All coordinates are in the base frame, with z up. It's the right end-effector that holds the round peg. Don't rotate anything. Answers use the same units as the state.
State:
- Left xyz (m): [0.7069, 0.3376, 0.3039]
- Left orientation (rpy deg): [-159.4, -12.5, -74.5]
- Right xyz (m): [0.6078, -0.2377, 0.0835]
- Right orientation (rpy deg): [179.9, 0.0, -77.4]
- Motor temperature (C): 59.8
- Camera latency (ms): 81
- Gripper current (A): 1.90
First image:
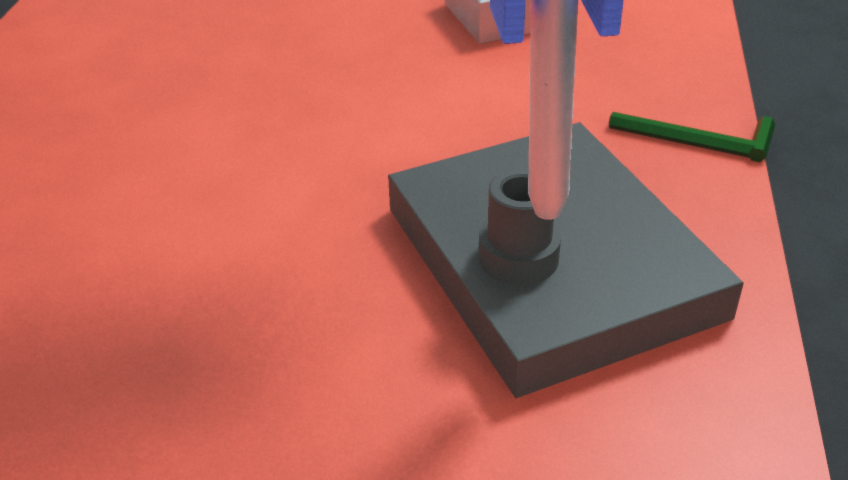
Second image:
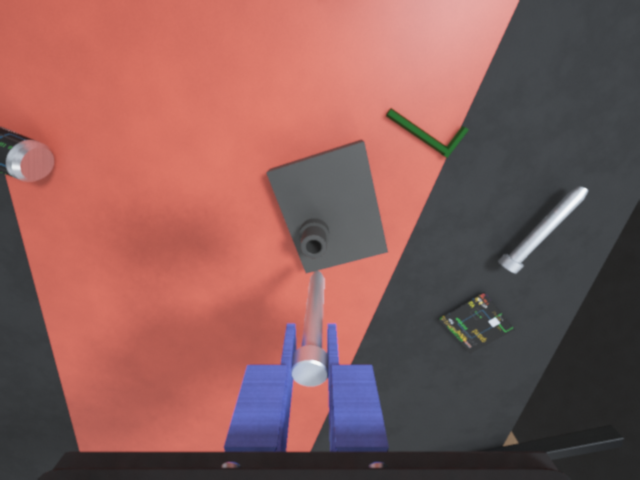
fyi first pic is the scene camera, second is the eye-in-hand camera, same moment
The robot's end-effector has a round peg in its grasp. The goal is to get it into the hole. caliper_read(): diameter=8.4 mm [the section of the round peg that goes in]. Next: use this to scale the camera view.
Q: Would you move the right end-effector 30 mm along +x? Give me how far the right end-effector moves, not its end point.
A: [0.0300, 0.0000, 0.0000]
